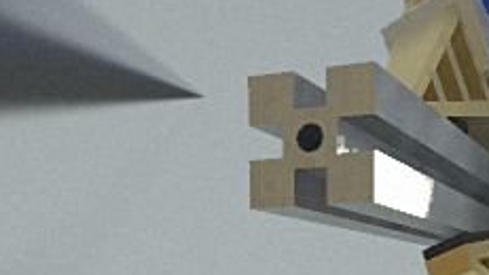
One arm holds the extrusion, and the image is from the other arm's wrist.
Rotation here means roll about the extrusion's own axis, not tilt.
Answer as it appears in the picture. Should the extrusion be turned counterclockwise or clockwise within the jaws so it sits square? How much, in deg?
Counterclockwise, 20 degrees

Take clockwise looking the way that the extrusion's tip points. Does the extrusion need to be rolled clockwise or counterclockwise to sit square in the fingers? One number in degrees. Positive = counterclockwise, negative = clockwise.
-20

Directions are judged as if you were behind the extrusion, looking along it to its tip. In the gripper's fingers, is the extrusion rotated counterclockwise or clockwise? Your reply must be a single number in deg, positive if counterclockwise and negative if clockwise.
20
